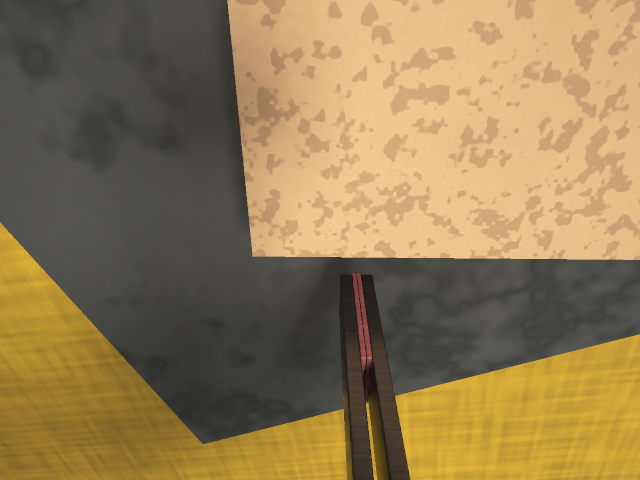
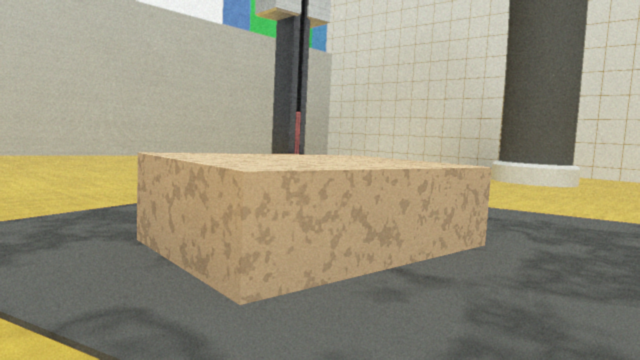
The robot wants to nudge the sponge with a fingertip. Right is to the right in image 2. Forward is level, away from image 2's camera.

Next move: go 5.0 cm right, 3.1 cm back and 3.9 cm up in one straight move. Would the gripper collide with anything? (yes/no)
yes
